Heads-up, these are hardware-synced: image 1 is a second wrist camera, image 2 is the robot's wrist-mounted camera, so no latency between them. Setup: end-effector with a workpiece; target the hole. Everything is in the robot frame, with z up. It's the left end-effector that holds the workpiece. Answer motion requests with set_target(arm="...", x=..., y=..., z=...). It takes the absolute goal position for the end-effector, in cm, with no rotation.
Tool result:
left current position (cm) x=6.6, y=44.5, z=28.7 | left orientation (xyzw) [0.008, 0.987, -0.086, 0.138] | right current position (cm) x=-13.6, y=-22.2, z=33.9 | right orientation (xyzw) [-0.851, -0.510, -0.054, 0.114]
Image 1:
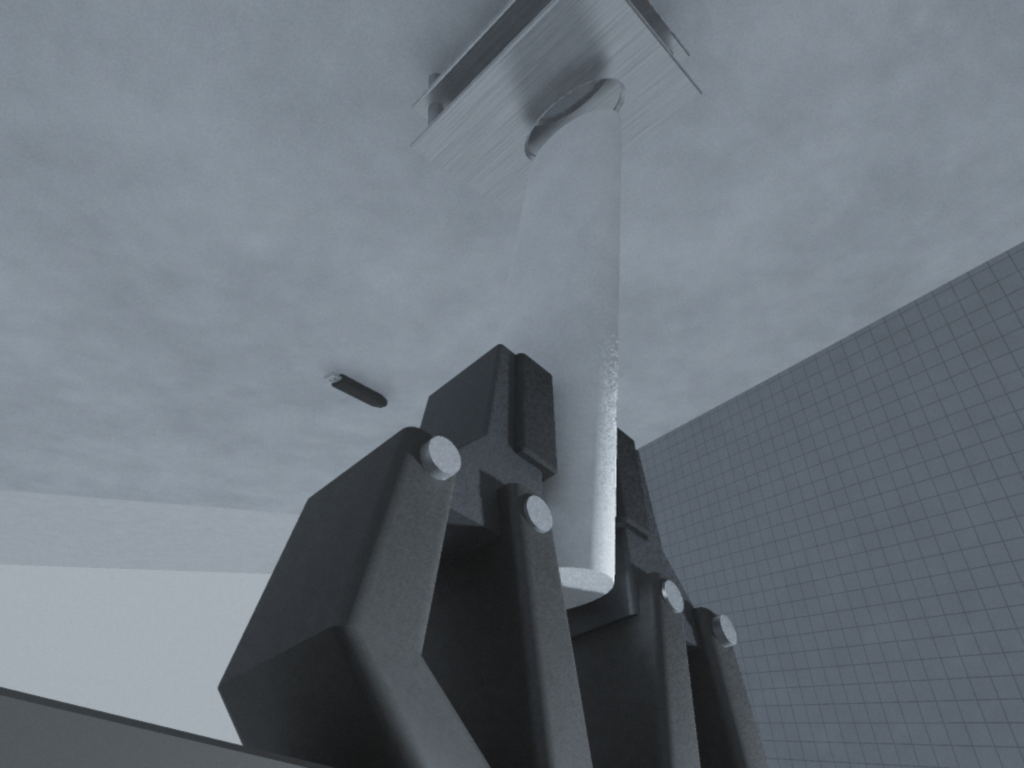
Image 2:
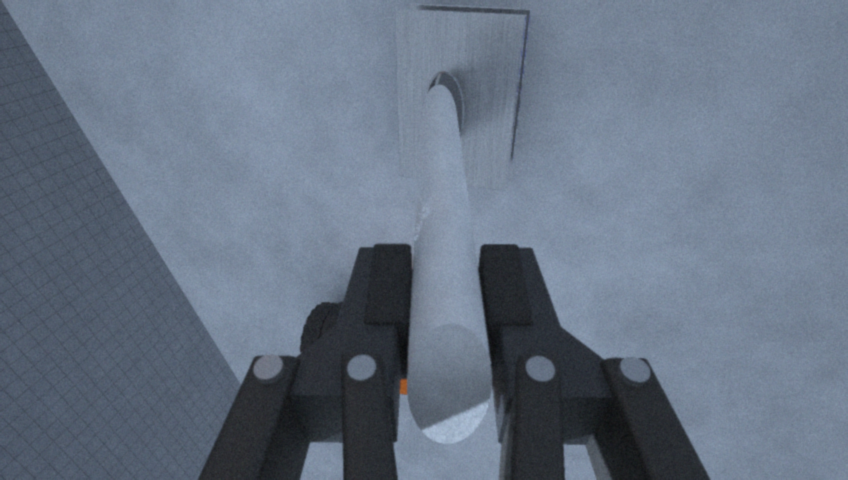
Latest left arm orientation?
[0.008, 0.987, -0.086, 0.138]

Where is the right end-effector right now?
x=-13.6, y=-22.2, z=33.9
